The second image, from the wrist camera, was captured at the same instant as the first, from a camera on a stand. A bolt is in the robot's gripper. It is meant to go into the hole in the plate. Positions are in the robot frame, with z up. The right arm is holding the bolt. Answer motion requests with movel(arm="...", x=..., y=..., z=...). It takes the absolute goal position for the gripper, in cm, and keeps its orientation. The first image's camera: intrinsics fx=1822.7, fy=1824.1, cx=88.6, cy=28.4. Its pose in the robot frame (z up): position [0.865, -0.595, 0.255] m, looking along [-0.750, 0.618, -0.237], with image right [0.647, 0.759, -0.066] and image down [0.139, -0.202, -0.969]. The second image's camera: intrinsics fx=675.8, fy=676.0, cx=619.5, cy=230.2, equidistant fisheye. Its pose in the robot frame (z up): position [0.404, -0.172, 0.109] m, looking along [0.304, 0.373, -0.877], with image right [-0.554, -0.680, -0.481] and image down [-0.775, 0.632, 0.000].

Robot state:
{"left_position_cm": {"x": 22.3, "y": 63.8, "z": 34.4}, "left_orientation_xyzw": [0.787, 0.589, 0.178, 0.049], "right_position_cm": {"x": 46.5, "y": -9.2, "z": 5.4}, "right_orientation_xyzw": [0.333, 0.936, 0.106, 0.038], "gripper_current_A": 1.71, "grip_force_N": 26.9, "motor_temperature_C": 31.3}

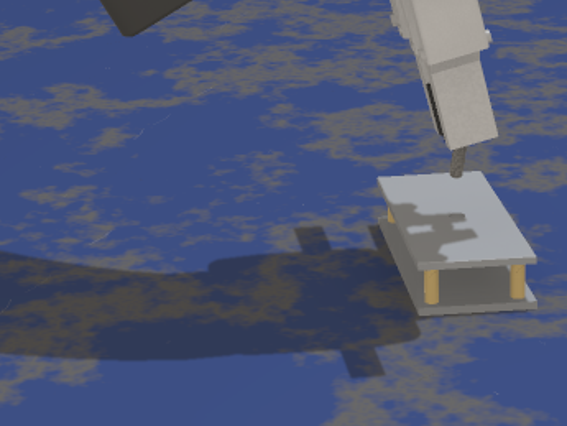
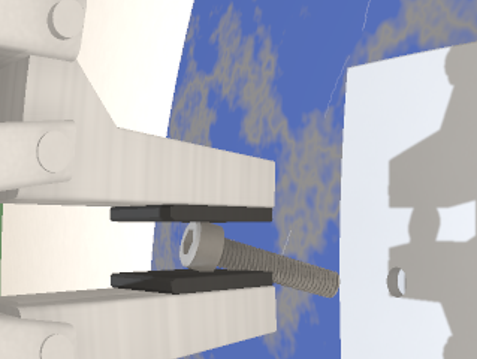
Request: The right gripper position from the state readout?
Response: {"x": 46.5, "y": -9.2, "z": 5.4}
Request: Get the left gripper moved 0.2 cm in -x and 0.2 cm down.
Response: movel(arm="left", x=22.1, y=63.8, z=34.2)
